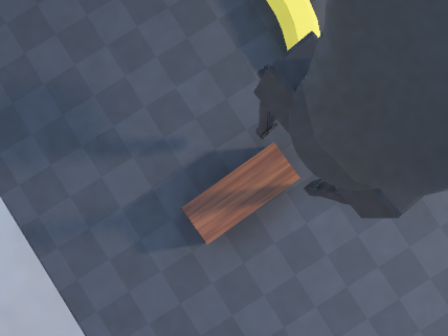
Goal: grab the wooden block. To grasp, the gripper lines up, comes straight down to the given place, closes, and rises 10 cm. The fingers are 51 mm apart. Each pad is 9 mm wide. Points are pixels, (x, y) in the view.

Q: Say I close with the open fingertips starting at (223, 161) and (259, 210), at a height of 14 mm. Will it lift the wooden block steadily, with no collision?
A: Yes
